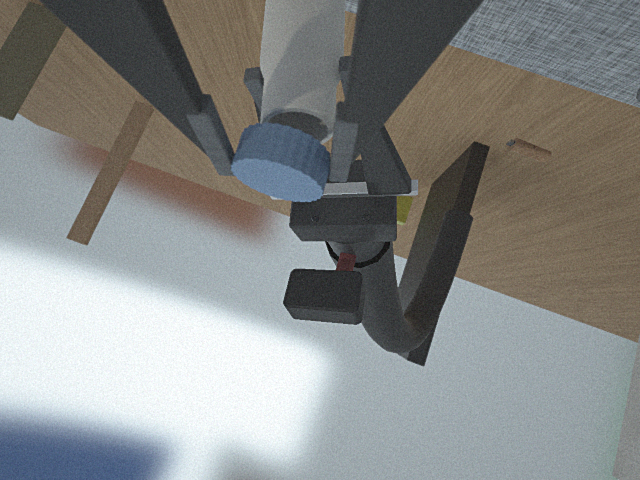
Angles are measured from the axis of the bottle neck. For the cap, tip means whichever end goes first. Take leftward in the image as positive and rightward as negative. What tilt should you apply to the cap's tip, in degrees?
11°

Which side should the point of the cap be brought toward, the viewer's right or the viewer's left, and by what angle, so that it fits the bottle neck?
The viewer's left, 11°

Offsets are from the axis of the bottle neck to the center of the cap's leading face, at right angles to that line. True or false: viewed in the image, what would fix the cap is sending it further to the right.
True

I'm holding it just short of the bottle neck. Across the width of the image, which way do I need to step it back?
To the right.

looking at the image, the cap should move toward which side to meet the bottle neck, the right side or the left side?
the right side

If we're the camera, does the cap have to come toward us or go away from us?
toward us
